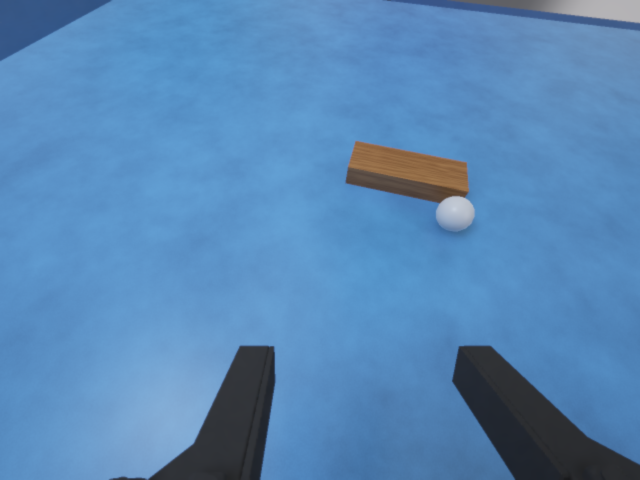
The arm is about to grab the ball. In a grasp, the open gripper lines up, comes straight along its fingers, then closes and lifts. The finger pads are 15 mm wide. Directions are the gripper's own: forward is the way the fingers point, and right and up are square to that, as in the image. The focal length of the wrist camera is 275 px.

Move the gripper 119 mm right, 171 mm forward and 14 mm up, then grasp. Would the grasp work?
Yes
